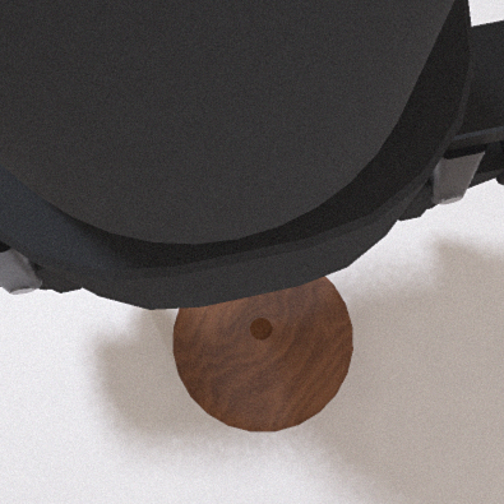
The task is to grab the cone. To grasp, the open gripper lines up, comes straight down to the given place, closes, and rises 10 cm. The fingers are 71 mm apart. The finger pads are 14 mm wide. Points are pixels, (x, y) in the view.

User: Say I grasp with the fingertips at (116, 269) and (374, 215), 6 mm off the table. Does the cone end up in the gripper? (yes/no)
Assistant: no
